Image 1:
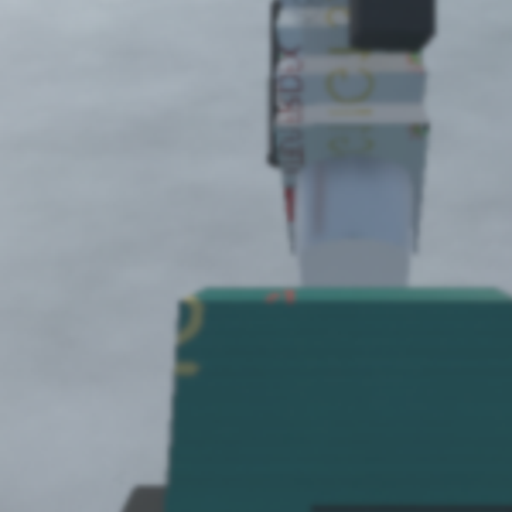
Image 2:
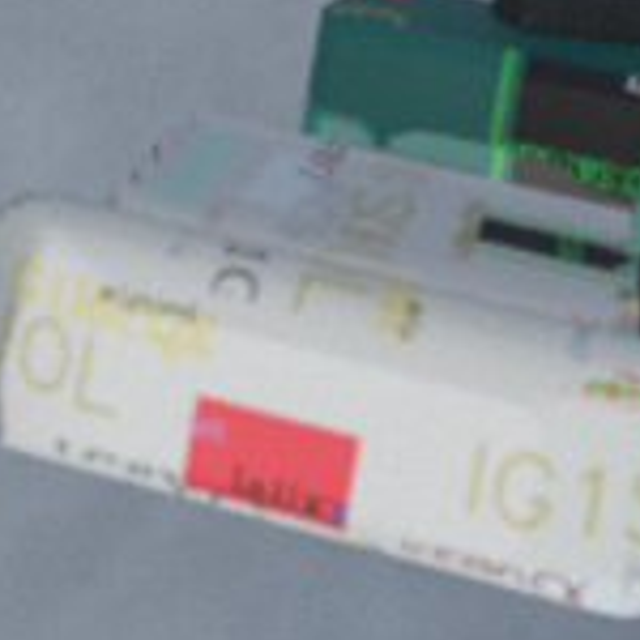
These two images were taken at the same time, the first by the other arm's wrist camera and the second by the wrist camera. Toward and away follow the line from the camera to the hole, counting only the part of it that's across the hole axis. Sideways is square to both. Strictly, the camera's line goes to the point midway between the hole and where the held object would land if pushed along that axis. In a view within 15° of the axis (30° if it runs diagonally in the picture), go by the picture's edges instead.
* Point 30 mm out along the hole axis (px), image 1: [330, 141]
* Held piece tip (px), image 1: [354, 273]
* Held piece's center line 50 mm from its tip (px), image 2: [315, 413]
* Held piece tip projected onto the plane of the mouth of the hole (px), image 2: [427, 185]
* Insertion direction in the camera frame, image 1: [0.00, 0.85, -0.53]

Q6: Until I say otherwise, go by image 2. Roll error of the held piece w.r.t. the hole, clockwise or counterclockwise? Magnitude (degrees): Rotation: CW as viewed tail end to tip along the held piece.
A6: Clockwise, 1°
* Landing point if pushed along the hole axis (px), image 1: [355, 387]
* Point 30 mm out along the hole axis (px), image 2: [432, 312]

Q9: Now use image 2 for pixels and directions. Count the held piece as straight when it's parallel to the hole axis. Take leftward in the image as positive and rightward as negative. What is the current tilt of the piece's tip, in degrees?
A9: 2°

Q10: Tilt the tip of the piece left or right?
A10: Right
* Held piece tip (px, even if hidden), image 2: [404, 220]
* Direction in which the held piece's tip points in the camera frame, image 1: [0.01, 0.87, -0.50]
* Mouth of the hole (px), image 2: [474, 226]
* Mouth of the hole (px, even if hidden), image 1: [328, 371]

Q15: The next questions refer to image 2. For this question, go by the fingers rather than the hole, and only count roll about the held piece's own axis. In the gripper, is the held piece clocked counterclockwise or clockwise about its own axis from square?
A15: Clockwise

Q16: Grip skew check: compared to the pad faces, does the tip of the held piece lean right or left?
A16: Right

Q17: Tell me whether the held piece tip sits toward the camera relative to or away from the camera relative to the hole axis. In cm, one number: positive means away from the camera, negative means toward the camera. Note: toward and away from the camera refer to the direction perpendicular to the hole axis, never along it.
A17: -0.1

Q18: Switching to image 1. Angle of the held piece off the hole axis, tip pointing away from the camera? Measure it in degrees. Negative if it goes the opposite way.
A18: 2

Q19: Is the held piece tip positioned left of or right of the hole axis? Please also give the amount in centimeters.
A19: Right, 0.3 cm
